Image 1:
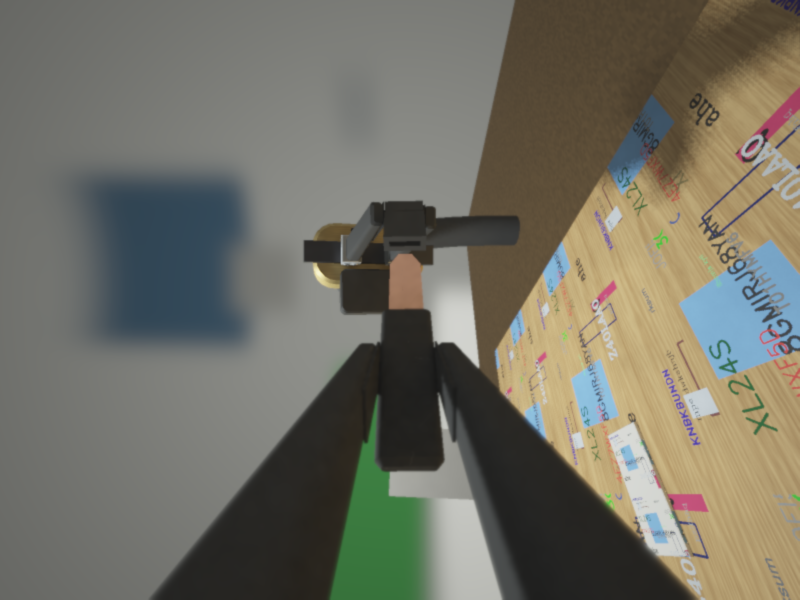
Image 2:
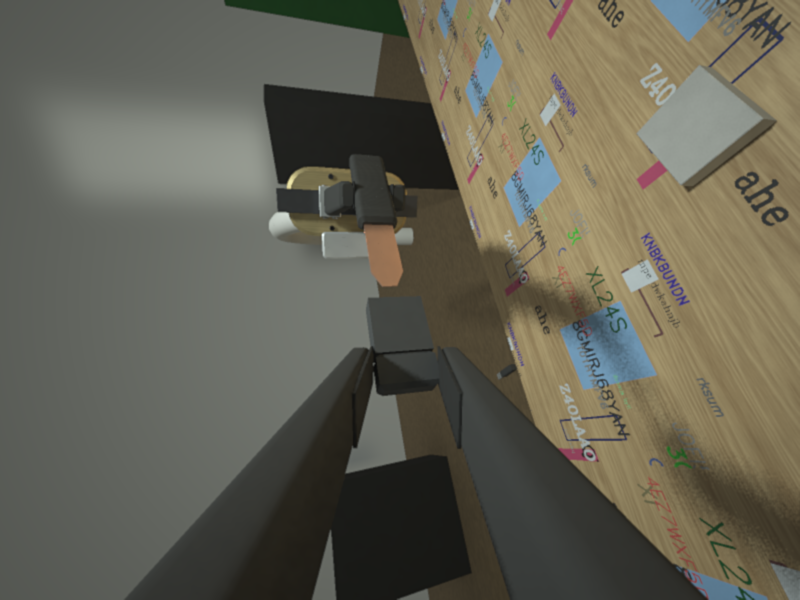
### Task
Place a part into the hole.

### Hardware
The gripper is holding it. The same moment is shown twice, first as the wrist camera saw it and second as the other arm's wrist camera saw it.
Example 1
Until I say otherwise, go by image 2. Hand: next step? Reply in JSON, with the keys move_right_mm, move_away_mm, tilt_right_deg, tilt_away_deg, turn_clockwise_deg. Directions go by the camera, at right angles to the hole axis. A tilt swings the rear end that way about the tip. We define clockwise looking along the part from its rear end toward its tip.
{"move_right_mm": 0.0, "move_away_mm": 0.0, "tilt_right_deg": 0, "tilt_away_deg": 0, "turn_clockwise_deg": 0}

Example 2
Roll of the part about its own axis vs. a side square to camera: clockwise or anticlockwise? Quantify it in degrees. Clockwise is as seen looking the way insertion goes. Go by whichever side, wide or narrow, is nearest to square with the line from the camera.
Anticlockwise, 15.8 degrees

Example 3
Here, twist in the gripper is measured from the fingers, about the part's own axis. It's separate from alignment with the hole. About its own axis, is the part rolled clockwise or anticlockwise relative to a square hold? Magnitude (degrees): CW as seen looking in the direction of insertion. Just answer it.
0.0 degrees
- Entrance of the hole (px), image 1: (404, 243)
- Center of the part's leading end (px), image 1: (405, 254)
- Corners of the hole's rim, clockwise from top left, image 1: (389, 241), (420, 241), (420, 245), (389, 246)
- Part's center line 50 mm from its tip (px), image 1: (406, 336)
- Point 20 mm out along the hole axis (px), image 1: (405, 269)
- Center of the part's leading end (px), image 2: (389, 286)
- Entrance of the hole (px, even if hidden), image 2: (393, 303)
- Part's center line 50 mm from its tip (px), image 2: (375, 210)
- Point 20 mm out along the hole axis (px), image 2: (386, 266)
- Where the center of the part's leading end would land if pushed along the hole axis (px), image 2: (393, 303)
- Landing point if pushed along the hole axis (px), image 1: (404, 243)
